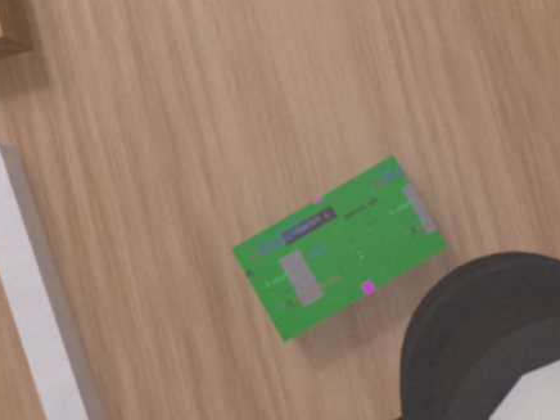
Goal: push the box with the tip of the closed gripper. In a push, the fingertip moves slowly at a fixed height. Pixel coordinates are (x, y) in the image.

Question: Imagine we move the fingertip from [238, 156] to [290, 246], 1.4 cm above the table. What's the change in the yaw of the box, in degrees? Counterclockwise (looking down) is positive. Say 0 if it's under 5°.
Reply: 16
